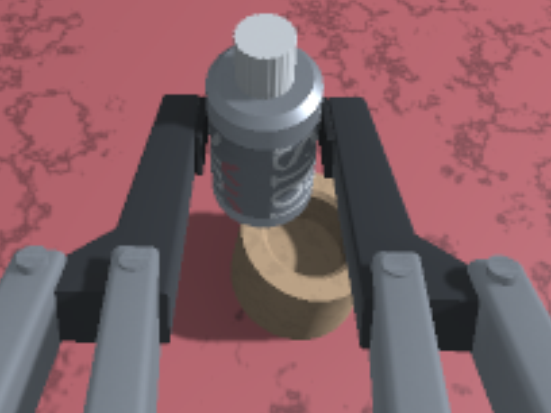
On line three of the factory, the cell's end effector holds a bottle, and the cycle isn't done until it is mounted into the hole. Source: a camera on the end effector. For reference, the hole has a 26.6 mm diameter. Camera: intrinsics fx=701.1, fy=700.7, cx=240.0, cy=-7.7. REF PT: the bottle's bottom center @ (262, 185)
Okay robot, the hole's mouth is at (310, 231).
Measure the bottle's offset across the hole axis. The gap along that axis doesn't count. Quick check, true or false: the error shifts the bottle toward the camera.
True

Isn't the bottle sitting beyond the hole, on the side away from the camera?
No
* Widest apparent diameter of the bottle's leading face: 83 px
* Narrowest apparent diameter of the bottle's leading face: 73 px
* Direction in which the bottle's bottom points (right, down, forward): [0.01, 0.73, 0.69]

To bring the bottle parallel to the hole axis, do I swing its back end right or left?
Right
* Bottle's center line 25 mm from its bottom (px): (263, 124)
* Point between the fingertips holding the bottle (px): (263, 114)
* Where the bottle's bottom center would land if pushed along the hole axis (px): (238, 271)

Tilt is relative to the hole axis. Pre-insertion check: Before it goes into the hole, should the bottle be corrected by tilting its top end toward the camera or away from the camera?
Its top end should be tilted 3° away from the camera.

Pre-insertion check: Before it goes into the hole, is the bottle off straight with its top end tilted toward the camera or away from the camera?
Its top end is tilted 3° toward the camera.

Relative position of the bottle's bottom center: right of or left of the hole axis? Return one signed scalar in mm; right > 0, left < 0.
-16

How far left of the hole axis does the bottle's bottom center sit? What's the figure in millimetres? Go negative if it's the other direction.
+16
